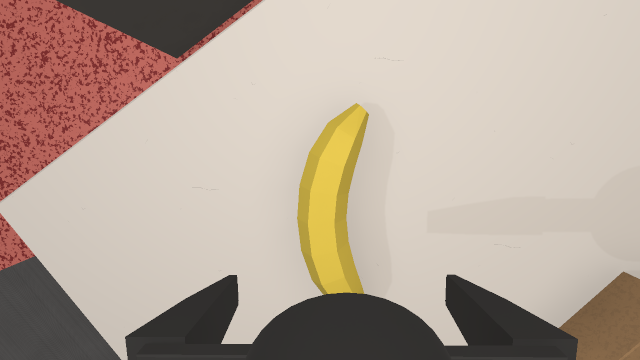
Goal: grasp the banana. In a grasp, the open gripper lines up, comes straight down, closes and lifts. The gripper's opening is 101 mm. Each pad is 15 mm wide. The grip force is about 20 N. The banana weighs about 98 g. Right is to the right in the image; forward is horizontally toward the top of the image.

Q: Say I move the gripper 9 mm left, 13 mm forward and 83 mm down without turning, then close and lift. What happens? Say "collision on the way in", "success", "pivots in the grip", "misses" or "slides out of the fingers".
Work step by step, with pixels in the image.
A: Open fingertips: (257, 218) and (393, 217)
Their height above the table: 12 mm
Way in: clear.
The fingers overlap it by 19 mm from their tips.
Width at the pads: 36 mm
Once gripped, the pads press on it head-on.
Weight: about 98 g
Center of mass: (331, 217), 7 mm horizontally from the middle of where it's gripped
The pads can hold that.
Answer: success
